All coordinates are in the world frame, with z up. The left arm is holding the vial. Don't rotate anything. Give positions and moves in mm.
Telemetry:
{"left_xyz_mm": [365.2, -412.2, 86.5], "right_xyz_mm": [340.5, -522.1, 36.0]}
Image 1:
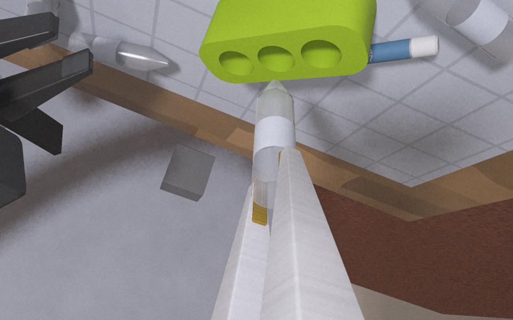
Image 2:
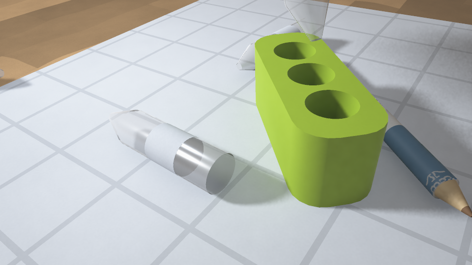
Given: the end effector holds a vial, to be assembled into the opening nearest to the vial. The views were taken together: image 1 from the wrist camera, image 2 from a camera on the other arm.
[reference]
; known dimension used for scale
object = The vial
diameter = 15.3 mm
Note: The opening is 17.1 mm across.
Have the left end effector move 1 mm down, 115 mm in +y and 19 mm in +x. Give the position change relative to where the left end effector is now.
[19.0, 115.0, -1.0]

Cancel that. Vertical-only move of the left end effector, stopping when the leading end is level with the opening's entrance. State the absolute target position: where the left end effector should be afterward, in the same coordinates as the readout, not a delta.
[365.2, -412.2, 74.5]
